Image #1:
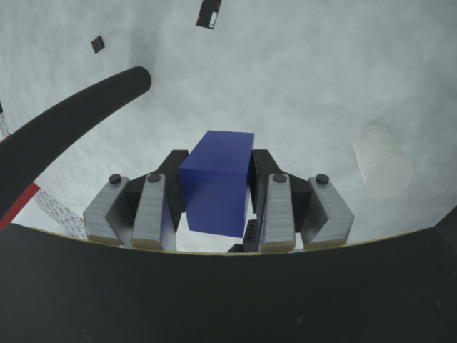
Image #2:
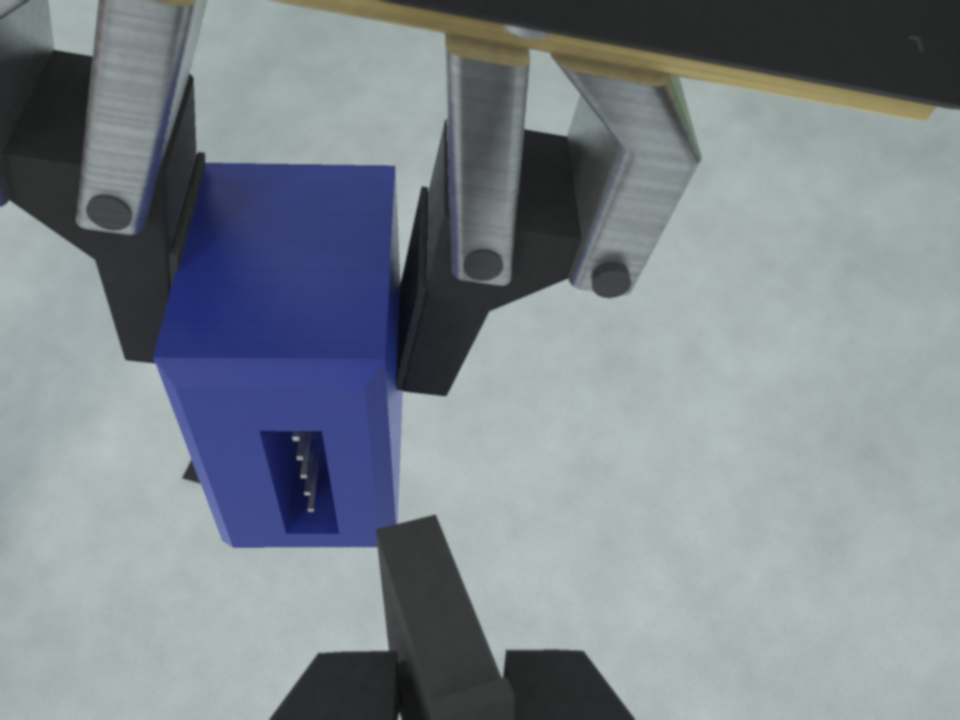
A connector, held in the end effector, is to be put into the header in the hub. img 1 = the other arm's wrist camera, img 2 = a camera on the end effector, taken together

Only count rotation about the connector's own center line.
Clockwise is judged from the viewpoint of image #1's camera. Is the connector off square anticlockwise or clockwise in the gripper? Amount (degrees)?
2° clockwise
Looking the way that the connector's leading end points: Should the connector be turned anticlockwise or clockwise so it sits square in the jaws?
Clockwise
